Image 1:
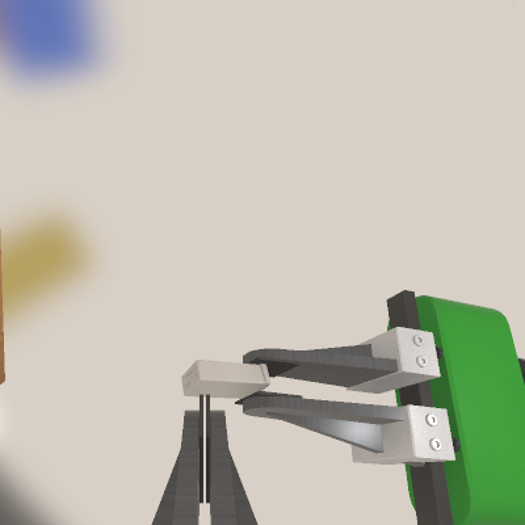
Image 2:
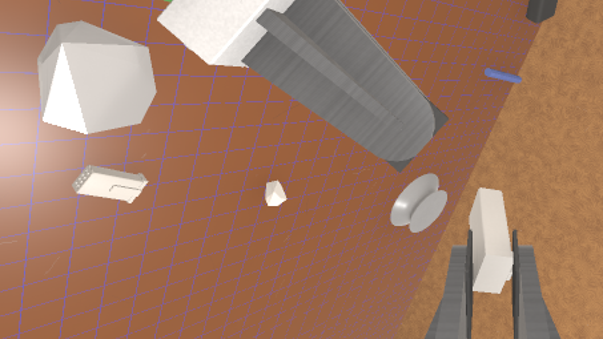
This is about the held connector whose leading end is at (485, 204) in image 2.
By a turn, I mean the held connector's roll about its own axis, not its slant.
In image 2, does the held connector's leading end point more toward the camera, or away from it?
away
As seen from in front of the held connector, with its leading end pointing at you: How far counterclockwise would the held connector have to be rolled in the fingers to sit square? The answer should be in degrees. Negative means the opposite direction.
-16
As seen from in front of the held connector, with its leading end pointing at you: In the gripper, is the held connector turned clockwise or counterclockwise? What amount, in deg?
counterclockwise, 16 degrees
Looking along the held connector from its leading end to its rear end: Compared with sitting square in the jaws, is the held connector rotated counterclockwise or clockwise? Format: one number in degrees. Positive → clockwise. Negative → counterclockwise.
-16
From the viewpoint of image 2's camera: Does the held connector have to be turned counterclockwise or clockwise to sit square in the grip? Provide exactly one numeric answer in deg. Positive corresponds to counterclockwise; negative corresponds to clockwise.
16
